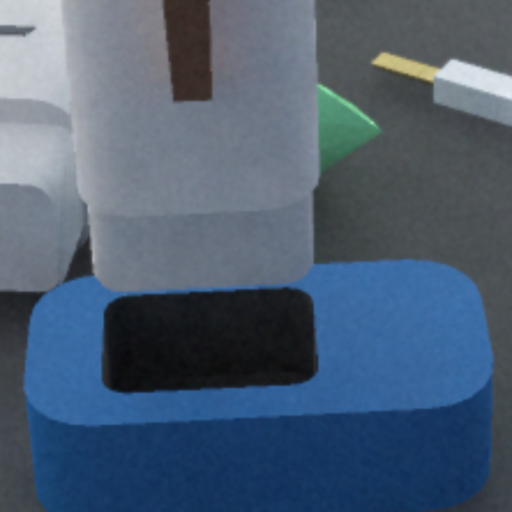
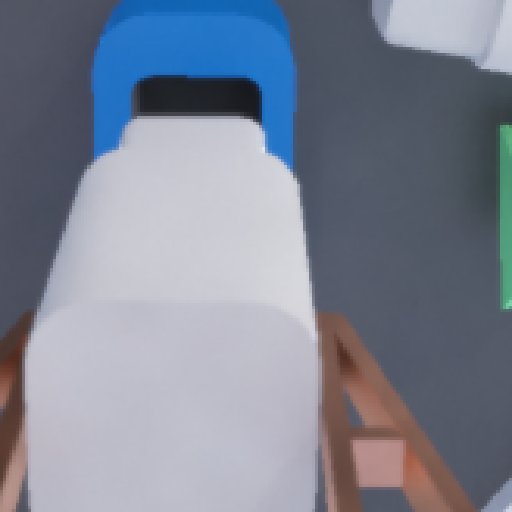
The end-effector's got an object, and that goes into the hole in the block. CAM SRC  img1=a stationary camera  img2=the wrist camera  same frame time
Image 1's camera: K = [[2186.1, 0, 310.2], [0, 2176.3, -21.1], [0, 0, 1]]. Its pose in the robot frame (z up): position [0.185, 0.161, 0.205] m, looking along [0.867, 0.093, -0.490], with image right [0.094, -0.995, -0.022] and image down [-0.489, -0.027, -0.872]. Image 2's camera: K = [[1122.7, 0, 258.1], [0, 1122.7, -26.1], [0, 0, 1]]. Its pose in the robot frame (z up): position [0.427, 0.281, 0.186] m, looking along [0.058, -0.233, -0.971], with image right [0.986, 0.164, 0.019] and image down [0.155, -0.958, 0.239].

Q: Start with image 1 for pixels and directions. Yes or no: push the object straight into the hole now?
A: Yes. It's lined up and straight, so guide it straight in.
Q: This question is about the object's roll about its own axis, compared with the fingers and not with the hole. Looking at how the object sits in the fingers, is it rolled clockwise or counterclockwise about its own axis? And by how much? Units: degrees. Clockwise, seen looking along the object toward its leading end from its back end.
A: 0 deg
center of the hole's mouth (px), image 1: (209, 338)
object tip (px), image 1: (204, 242)
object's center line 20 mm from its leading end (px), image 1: (196, 124)
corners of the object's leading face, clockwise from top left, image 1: (103, 205), (302, 195), (310, 282), (99, 293)
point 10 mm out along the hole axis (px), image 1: (206, 283)
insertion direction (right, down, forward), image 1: [0.02, 0.87, 0.49]
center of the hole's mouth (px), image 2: (196, 160)
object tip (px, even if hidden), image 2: (193, 204)
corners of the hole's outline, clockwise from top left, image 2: (130, 75), (263, 76), (260, 242), (132, 241)
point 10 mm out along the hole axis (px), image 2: (194, 184)
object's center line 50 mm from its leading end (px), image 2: (176, 392)
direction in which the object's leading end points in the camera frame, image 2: [-0.02, -0.24, 0.97]
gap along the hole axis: 17.2 mm
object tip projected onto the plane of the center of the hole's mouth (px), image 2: (196, 160)
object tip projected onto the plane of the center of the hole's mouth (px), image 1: (209, 338)
